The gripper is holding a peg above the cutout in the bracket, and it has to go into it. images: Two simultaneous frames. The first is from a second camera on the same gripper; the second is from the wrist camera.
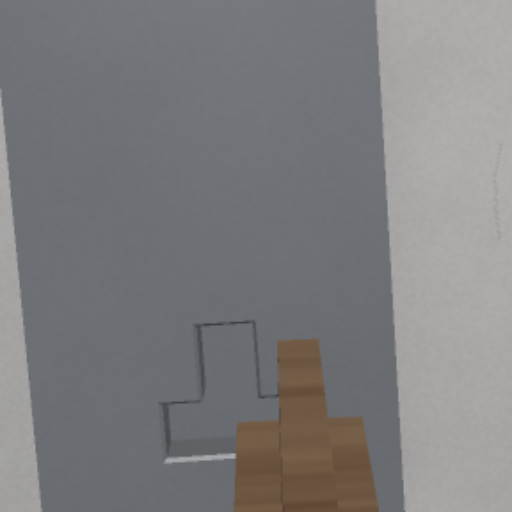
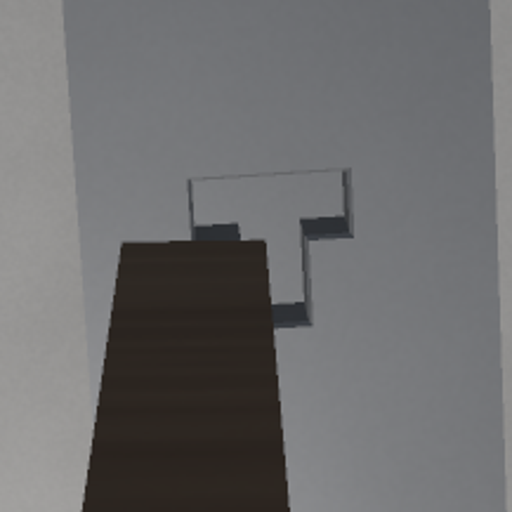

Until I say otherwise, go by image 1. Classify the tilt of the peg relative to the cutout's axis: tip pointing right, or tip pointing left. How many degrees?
Left, 2°
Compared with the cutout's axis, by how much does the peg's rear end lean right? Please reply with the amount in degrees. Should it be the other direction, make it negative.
+2
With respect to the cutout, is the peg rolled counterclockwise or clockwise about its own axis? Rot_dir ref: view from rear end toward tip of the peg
Clockwise
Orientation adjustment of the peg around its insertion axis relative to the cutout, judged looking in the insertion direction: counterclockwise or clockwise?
counterclockwise
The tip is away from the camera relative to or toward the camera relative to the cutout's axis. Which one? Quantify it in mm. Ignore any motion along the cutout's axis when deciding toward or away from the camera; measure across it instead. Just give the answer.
Toward, 2.9 mm
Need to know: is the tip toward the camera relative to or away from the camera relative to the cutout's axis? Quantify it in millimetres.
Toward, 2.9 mm
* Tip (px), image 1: (299,397)
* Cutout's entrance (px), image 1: (229,391)
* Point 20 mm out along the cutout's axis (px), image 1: (216,476)
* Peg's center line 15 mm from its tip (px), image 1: (303,464)
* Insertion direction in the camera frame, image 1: [-0.03, -0.14, 0.99]
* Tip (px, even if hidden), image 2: (195,307)
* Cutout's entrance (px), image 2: (273,251)
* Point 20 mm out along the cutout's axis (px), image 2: (292,344)
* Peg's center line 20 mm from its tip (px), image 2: (192,414)
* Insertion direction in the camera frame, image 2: [-0.03, -0.14, 0.99]
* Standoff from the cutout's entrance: 7.3 mm
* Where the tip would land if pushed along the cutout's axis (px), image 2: (192,274)
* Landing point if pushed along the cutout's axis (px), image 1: (300,370)
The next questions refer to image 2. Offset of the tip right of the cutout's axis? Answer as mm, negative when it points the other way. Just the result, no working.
-7.7
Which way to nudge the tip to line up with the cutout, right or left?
Right
